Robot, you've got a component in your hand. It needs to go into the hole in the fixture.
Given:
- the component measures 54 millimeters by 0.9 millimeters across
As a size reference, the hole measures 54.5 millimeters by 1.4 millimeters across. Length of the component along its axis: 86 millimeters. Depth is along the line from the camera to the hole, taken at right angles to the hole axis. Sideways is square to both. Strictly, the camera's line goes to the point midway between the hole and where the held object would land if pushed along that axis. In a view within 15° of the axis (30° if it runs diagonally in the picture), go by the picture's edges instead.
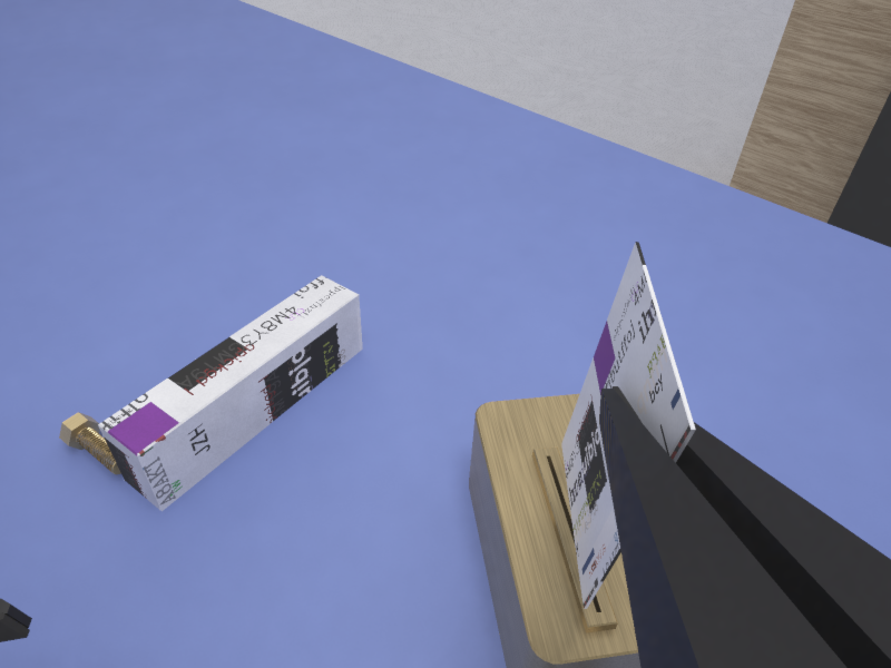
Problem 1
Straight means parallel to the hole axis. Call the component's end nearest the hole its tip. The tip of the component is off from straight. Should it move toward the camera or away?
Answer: toward
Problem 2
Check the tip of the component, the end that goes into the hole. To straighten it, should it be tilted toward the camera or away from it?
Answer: Toward the camera
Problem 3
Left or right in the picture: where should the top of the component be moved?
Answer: Left
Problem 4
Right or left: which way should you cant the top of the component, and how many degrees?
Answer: Left, 4 degrees
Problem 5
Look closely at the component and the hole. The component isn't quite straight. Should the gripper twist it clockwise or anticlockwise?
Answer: anticlockwise
